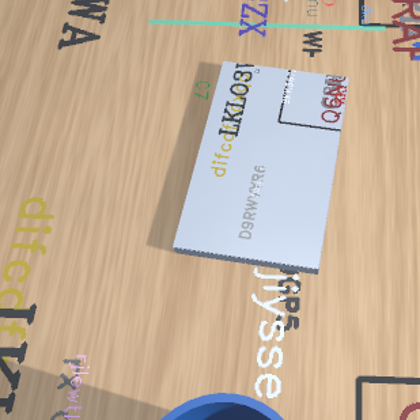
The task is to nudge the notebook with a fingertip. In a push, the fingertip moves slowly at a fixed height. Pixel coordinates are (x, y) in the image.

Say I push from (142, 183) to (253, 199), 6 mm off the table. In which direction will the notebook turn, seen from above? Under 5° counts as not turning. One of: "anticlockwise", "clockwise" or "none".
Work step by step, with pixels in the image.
In the image, it goes mostly right.
The center of mass is at (267, 160).
The push's line passes below the center of mass.
Pushing right, below the center of mass, turns it counterclockwise.
Answer: anticlockwise
